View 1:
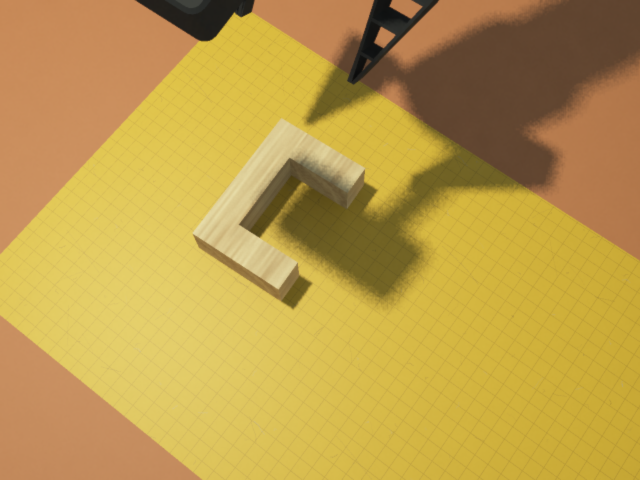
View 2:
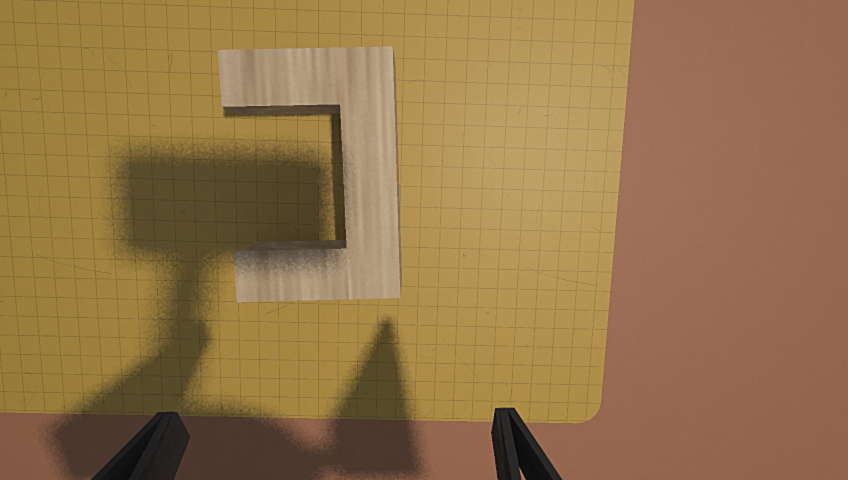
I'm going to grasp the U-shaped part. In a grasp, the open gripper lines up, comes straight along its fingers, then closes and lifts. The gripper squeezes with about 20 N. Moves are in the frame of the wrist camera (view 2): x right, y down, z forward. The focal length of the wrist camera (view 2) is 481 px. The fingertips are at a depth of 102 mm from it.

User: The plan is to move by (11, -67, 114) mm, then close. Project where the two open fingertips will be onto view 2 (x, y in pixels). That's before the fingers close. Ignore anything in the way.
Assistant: (336, 177) and (481, 176)

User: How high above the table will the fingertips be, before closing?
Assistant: -22 mm

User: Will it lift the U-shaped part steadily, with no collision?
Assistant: No.

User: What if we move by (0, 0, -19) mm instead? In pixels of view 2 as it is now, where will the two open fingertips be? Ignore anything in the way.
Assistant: (129, 465) and (507, 460)

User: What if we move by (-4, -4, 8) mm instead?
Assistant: (182, 394) and (468, 391)

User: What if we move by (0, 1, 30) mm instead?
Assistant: (239, 385) and (477, 382)
